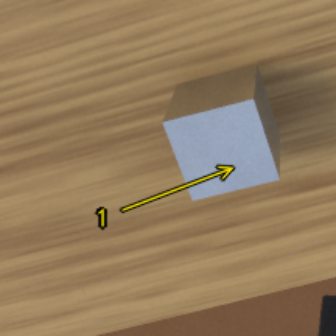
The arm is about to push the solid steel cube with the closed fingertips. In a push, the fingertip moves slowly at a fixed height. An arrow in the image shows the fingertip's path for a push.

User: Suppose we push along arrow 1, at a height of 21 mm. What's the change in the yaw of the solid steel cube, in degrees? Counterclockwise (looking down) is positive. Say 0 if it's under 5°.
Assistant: 49
